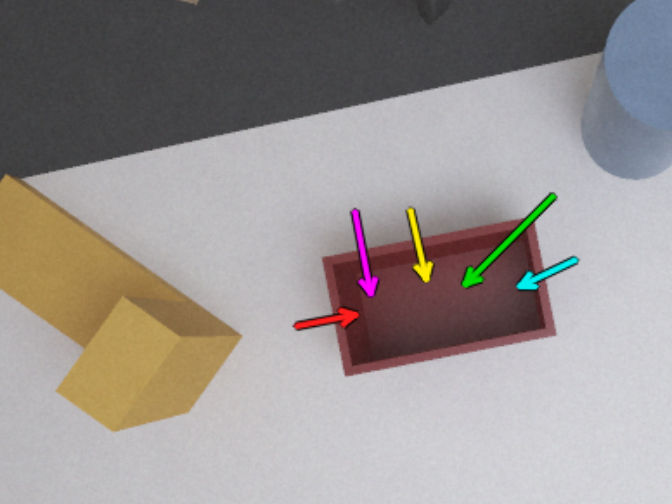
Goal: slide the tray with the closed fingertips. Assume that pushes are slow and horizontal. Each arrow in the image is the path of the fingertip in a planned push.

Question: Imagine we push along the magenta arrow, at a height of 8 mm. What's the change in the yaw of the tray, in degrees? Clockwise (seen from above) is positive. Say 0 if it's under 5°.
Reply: -27
